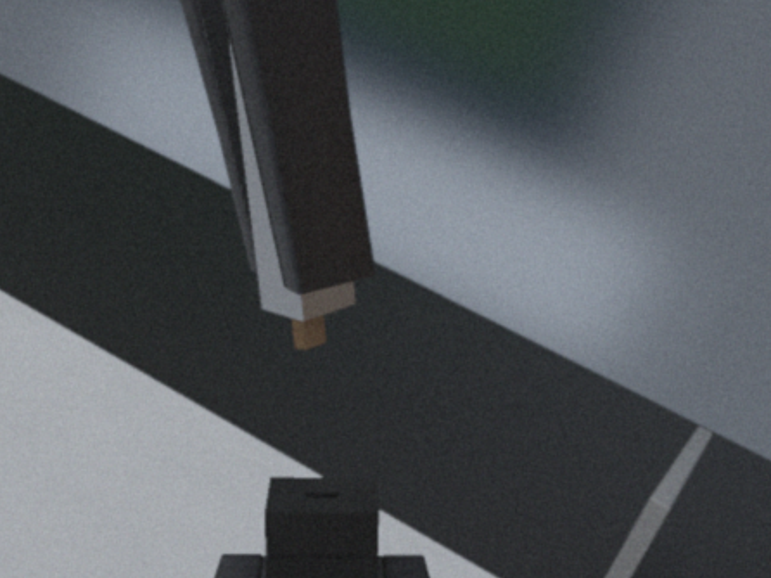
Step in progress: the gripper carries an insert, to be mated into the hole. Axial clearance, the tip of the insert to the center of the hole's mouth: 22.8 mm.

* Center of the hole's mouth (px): (322, 494)
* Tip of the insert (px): (312, 344)
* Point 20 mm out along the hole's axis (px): (322, 363)
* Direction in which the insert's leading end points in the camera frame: [0.07, 0.88, 0.46]
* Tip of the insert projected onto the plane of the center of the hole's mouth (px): (313, 494)
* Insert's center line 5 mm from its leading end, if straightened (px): (312, 309)

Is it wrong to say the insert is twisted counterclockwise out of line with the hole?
No

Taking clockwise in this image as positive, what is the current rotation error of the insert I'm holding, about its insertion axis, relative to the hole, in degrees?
-41°

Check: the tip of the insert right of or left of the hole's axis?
Left

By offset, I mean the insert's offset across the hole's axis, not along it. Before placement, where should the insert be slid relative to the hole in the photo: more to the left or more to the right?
It should be slid more to the right.

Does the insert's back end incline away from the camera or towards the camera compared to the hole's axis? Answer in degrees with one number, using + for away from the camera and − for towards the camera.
-4

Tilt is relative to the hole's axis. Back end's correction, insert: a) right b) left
a
